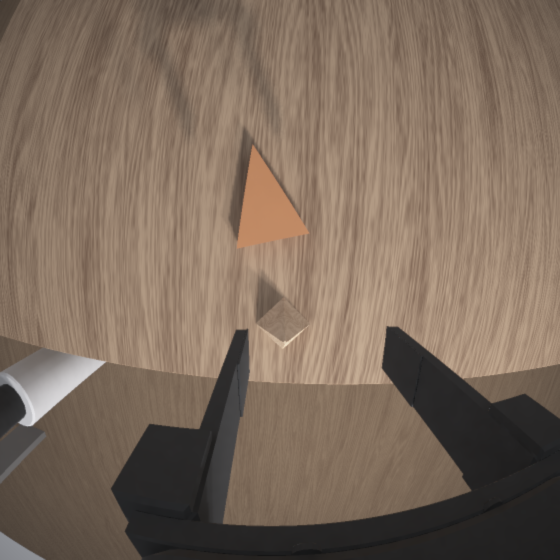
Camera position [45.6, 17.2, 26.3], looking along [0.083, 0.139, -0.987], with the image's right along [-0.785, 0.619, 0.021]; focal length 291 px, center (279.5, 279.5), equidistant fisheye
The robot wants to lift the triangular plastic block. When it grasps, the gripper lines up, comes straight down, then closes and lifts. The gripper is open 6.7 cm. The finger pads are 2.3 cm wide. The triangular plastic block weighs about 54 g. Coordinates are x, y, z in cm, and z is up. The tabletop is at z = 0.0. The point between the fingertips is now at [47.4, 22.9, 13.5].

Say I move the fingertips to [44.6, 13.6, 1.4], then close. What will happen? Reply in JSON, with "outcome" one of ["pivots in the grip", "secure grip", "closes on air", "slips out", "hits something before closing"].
{"outcome": "secure grip"}
